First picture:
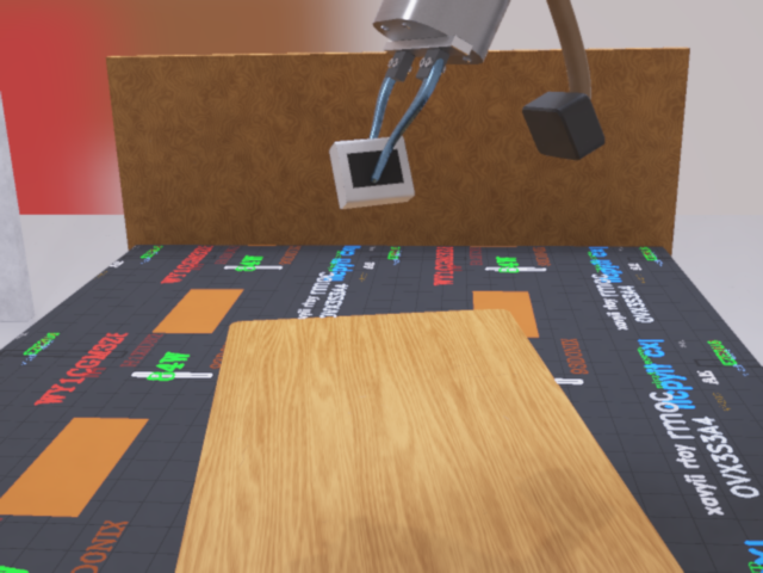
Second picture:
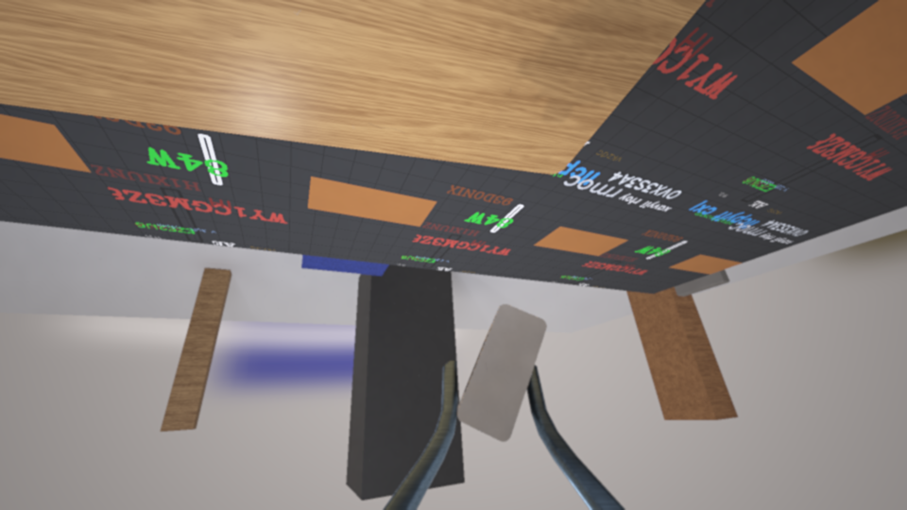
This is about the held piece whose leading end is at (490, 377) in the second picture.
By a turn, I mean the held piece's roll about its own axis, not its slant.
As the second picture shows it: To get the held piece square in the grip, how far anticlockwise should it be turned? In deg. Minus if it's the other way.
+24

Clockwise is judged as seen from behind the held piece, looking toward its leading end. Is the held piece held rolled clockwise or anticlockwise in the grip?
clockwise

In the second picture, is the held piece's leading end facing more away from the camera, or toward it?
away
